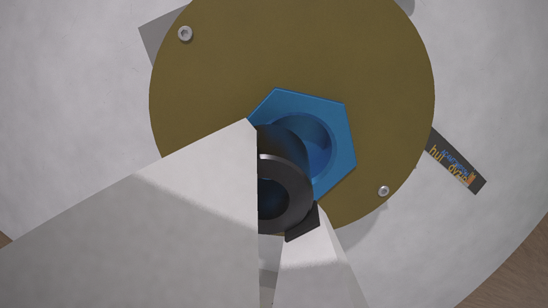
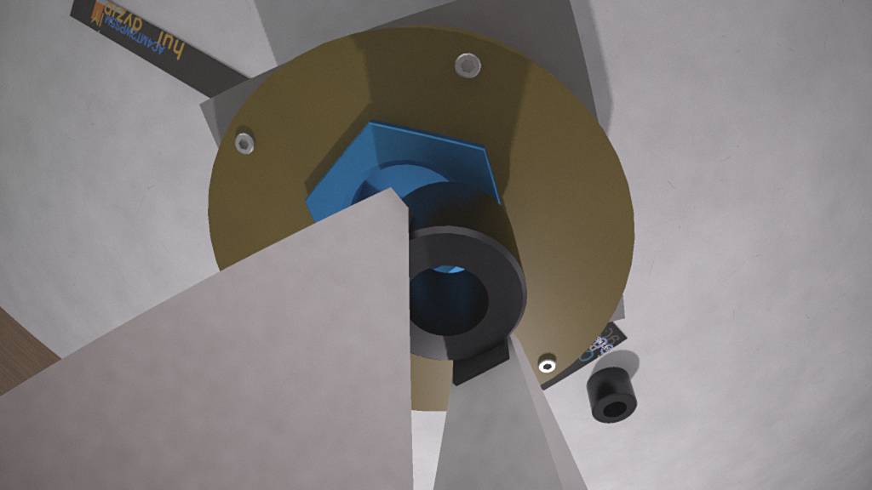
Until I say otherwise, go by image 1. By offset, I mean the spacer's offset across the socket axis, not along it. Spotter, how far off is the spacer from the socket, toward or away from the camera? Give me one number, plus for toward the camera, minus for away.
+1 mm
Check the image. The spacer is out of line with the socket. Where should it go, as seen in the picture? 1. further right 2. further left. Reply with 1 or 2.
1
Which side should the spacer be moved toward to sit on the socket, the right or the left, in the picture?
right
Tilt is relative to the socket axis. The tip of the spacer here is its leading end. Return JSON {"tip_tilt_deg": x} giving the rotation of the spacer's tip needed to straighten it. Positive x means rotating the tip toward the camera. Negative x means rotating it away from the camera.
{"tip_tilt_deg": -1.7}
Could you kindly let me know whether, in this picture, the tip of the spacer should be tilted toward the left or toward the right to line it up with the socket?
The tip should be tilted toward the left.
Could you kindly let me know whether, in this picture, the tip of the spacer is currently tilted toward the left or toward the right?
The tip is tilted toward the right.
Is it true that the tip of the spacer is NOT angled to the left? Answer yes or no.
yes
